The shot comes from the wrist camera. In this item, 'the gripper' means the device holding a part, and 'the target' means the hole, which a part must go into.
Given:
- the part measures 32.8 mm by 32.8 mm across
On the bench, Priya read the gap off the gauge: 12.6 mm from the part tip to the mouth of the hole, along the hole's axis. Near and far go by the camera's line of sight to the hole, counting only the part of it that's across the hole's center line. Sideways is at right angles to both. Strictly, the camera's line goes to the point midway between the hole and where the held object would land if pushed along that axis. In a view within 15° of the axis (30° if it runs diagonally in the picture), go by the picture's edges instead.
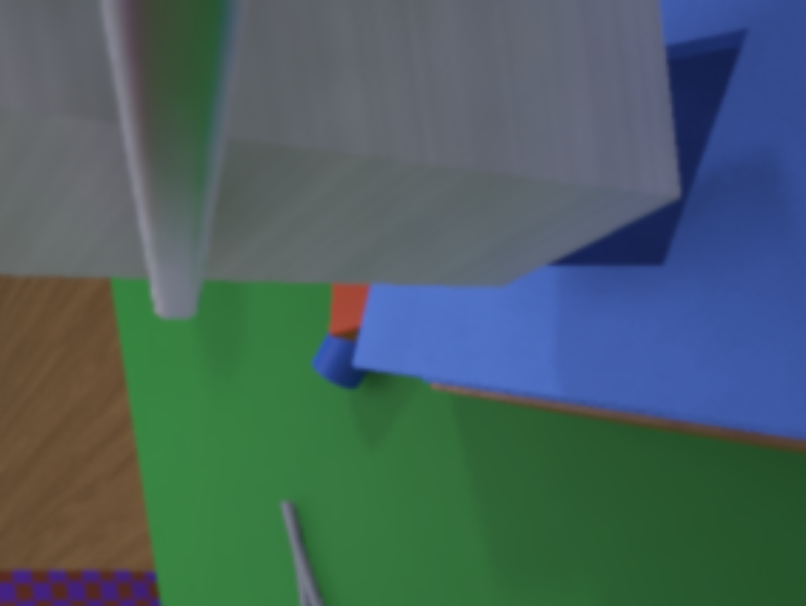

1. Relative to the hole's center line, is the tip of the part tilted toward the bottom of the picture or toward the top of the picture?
Up

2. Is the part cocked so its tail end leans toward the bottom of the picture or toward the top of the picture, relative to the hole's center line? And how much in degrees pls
Down, 8°

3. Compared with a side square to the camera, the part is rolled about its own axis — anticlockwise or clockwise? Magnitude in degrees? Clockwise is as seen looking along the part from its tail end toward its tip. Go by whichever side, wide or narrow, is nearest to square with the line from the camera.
Anticlockwise, 35°

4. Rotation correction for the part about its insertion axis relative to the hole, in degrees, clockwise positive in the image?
+24

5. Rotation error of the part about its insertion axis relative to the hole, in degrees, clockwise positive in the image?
-24

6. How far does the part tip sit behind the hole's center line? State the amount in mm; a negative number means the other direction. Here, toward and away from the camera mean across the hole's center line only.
-0.7

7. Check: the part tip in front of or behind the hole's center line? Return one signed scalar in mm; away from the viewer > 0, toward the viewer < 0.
-0.7
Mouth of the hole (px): (609, 162)
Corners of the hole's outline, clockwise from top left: (560, 67), (748, 27), (663, 265), (502, 265)
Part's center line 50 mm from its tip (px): (349, 111)
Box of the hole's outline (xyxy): [502, 27, 748, 265]
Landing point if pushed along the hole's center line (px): (609, 167)
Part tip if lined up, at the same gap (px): (569, 141)
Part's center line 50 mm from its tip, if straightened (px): (359, 39)
